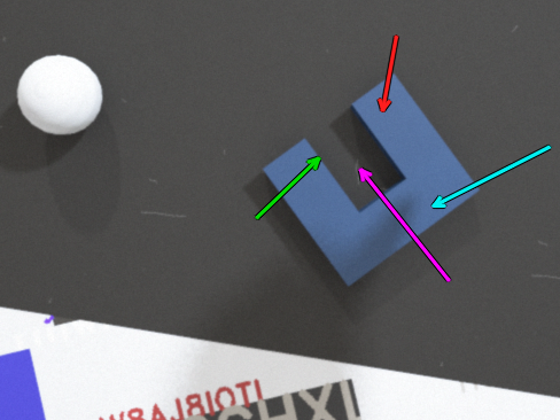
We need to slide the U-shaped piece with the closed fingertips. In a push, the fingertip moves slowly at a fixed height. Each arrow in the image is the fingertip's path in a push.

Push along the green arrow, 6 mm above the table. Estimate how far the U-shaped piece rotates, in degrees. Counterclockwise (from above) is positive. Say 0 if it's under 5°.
-24
